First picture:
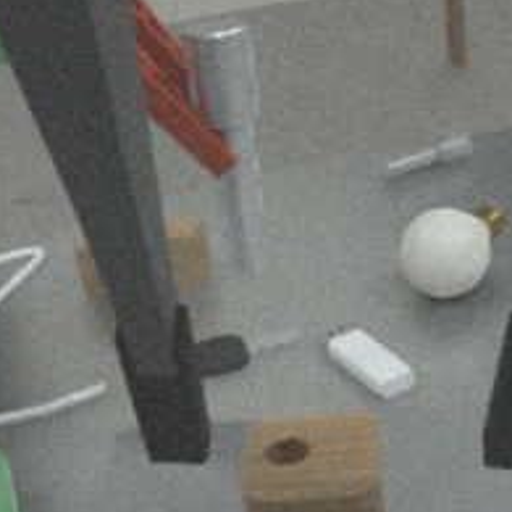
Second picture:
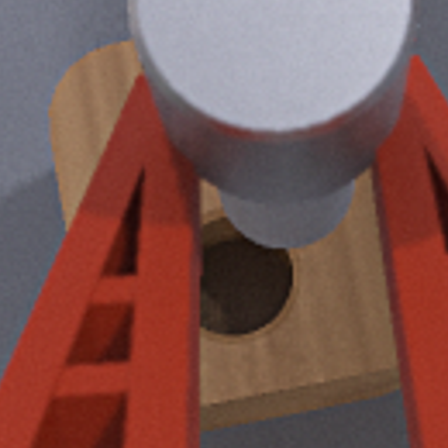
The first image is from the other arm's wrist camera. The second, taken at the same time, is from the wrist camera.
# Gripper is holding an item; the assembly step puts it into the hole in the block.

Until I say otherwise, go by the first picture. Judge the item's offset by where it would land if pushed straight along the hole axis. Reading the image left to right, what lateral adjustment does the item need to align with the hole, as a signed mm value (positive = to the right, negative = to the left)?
+2.1 mm
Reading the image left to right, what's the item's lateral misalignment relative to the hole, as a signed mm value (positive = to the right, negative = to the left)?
-2.1 mm
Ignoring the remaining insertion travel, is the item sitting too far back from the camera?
No.
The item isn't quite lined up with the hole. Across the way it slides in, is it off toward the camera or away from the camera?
toward
